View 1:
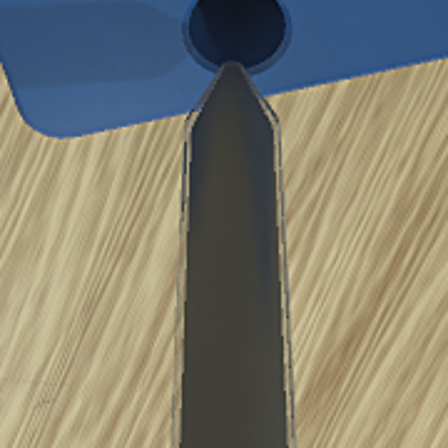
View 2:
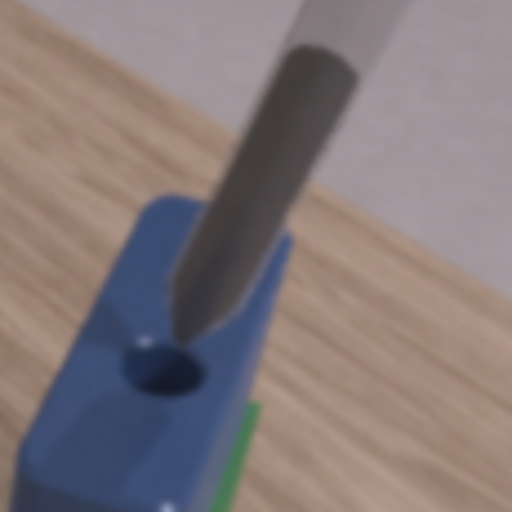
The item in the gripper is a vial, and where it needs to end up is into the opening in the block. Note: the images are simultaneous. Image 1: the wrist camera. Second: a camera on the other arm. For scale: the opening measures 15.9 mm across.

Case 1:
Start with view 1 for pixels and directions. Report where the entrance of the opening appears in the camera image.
(237, 30)
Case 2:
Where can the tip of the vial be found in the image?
(232, 69)
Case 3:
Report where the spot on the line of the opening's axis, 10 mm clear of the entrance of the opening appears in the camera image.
(237, 62)
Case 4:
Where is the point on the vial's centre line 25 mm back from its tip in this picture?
(232, 194)
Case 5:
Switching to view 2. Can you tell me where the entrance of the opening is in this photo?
(161, 366)
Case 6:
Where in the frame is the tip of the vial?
(179, 341)
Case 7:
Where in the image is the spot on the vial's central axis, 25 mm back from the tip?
(230, 243)
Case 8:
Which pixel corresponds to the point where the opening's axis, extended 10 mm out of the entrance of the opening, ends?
(171, 325)
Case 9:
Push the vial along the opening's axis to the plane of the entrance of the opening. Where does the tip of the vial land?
(171, 374)
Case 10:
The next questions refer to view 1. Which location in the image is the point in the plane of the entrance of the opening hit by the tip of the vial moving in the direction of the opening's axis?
(232, 43)
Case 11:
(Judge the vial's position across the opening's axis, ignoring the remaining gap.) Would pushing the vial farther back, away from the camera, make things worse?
Yes
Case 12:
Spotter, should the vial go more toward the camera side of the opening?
Yes
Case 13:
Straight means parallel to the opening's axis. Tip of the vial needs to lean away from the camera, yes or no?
Yes
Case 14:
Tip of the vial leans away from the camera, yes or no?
No
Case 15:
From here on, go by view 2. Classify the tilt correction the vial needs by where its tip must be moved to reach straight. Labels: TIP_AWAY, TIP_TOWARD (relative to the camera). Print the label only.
TIP_TOWARD
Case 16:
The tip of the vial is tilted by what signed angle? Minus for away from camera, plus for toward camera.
-4°
